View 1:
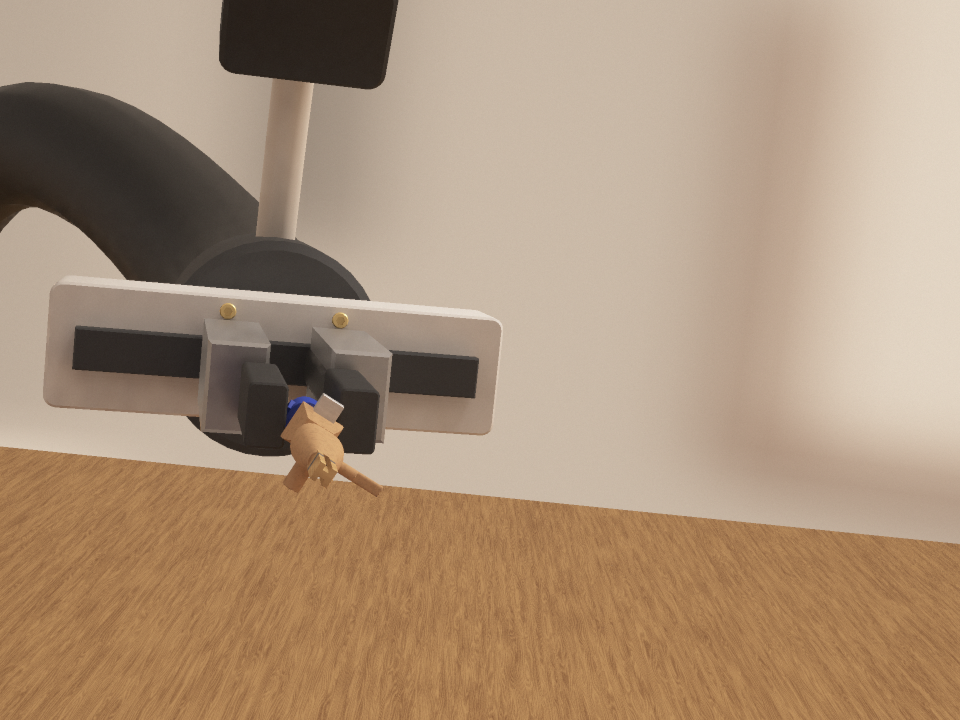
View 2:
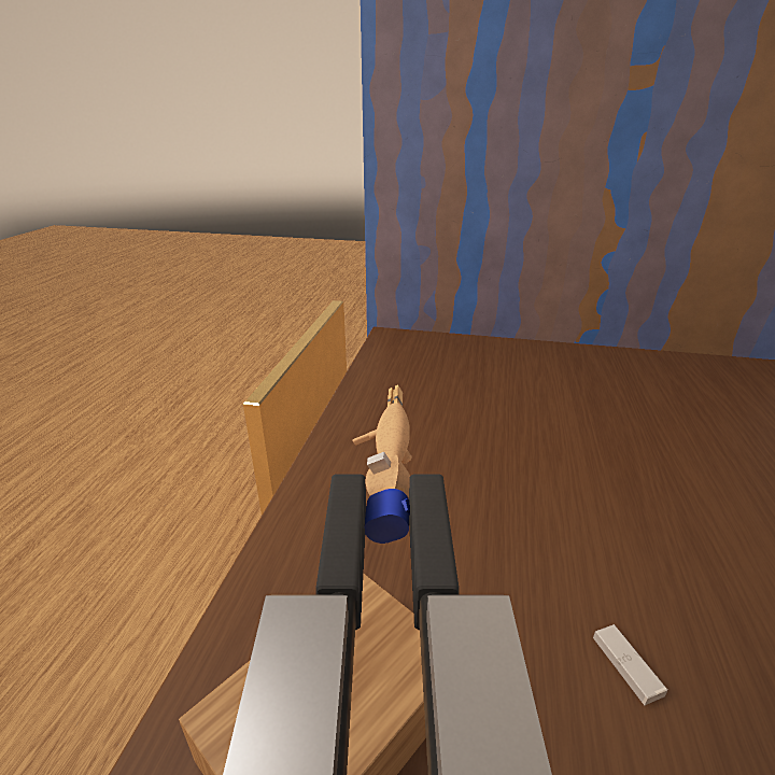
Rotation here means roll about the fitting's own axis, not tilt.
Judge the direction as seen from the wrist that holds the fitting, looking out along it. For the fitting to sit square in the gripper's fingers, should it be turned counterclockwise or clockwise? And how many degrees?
Clockwise, 28°
